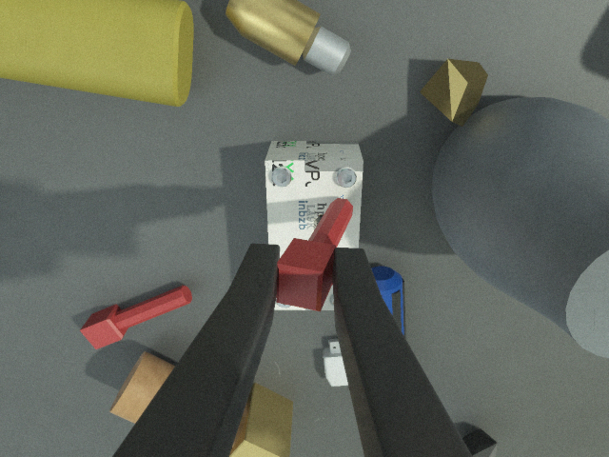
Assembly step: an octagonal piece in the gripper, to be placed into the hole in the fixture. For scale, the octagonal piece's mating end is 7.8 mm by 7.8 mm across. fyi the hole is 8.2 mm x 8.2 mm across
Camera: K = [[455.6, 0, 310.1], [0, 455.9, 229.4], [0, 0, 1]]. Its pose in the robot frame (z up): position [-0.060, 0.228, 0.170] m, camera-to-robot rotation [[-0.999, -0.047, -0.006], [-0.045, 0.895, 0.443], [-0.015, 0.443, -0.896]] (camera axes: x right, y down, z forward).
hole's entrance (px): (325, 225)
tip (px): (341, 208)
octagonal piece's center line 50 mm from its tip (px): (298, 287)
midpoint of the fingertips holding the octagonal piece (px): (306, 262)
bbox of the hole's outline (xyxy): [313, 215, 336, 236]
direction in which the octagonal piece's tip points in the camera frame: [0.27, -0.43, 0.86]
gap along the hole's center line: 2.6 mm
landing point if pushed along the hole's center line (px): (341, 205)
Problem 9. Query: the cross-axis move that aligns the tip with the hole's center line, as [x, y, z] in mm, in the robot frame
[5.3, 8.1, 0.0]
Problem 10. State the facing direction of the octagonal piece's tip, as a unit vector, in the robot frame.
[-0.26, -0.02, -0.97]
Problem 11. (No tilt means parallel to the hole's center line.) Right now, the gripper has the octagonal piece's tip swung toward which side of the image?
Right
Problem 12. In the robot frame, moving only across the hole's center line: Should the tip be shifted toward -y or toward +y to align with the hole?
+y
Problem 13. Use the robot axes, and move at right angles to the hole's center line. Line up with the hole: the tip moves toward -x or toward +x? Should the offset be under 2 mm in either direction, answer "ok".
+x
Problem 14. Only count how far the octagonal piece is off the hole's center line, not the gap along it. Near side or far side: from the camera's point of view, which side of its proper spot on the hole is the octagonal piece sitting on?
Near side
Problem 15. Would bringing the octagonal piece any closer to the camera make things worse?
Yes
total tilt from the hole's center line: 15.0°
